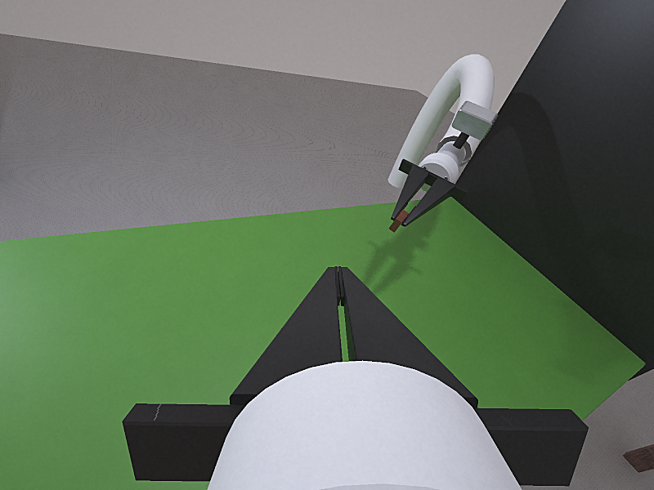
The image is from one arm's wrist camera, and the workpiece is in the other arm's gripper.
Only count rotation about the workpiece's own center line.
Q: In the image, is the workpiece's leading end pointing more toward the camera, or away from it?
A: toward
